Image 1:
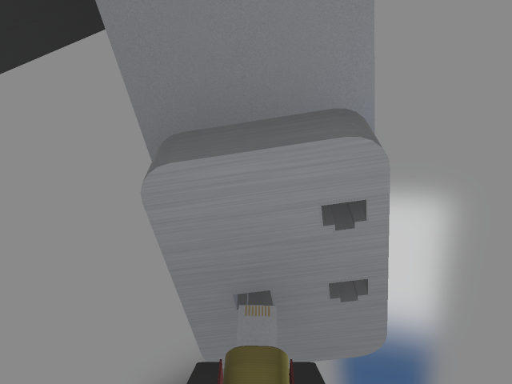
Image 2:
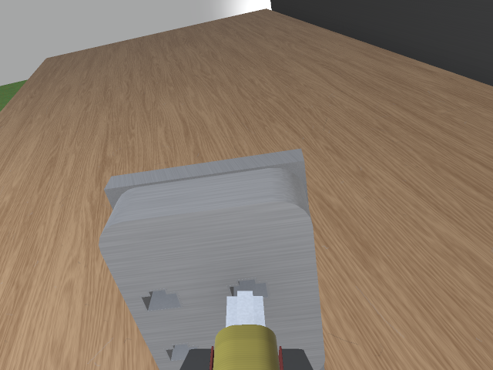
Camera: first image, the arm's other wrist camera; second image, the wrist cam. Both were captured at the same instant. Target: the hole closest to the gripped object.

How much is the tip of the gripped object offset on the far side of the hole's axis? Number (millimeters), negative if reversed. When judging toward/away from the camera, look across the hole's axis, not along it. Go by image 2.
0.3
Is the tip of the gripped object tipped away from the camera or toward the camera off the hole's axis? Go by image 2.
Away
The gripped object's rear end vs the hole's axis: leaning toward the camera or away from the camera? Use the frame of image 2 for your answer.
Toward
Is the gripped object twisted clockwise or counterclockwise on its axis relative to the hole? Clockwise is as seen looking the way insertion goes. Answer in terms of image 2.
Clockwise
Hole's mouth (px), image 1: [253, 300]
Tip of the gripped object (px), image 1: [257, 310]
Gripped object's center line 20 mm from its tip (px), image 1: [256, 374]
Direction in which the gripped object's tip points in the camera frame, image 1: [0.02, -0.64, 0.77]
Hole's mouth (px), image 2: [249, 292]
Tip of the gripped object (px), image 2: [244, 303]
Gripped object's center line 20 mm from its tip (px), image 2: [246, 354]
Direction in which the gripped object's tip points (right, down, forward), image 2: [-0.02, -0.43, 0.90]
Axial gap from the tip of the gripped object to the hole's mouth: 4.6 mm
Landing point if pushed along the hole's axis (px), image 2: [244, 292]
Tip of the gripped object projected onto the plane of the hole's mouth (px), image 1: [257, 299]
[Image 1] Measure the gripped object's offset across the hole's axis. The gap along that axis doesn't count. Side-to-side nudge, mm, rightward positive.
-1.4 mm
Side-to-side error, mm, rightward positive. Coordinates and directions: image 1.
1.4 mm
